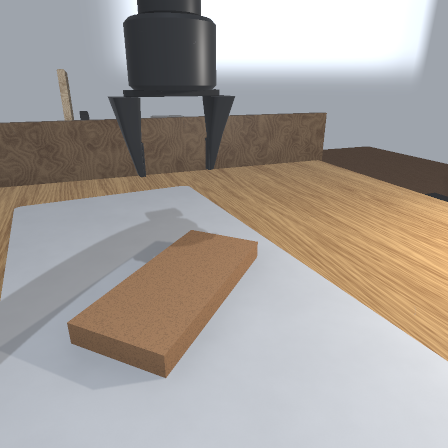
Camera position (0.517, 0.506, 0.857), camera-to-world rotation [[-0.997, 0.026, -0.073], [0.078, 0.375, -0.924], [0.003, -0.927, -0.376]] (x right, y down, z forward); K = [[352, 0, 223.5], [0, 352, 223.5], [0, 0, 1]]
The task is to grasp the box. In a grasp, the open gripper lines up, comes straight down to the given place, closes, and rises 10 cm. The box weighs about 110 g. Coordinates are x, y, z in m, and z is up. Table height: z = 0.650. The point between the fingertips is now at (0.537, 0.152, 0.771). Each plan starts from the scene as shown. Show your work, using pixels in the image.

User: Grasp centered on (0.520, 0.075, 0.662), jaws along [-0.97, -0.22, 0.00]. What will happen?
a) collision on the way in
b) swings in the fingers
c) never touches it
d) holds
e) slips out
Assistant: Open fingertips: (171, 240) and (219, 234)
Their height above the table: 0.012 m
Way in: clear.
The fingers overlap it by 0.009 m from their tips.
They meet a corner or a slope.
That's too steep for friction to hold.
Answer: e

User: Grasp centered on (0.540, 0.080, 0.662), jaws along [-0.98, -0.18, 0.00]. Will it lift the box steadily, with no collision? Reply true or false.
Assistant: Open fingertips: (155, 242) and (205, 237)
Their height above the table: 0.012 m
Way in: clear.
The fingers overlap it by 0.009 m from their tips.
They meet a corner or a slope.
That's too steep for friction to hold.
Answer: false
